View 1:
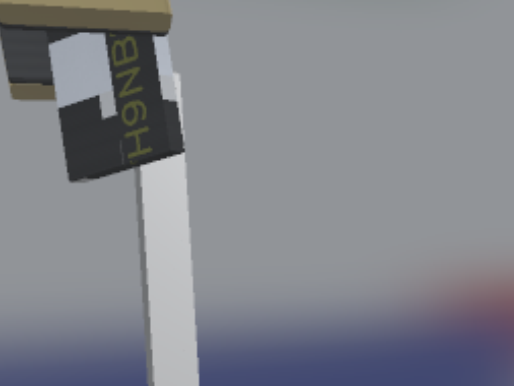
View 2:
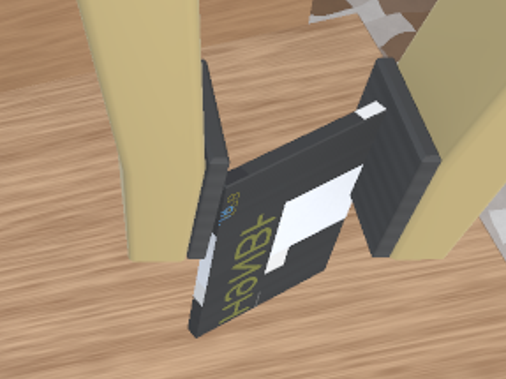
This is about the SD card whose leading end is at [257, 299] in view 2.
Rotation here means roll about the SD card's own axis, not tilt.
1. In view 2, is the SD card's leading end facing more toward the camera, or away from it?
away
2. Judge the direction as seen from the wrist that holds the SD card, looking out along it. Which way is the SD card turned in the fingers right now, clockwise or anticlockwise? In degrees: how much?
28.8 degrees anticlockwise
